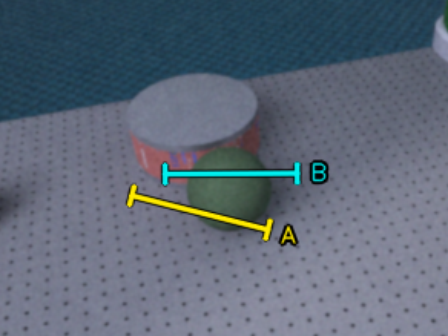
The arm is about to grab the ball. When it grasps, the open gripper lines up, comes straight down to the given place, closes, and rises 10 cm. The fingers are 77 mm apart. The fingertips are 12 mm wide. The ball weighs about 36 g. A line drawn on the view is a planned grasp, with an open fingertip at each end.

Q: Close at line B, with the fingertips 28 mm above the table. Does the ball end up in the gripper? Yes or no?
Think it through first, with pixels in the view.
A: Open fingertips: [165, 174] and [297, 173]
Way in: clear.
The fingers overlap it by 20 mm from their tips.
Width at the pads: 45 mm
Once gripped, the pads press on it about 15° from head-on.
Weight: about 36 g
Center of mass: [229, 189], 9 mm horizontally from the middle of where it's gripped
The pads can hold that.
Answer: Yes
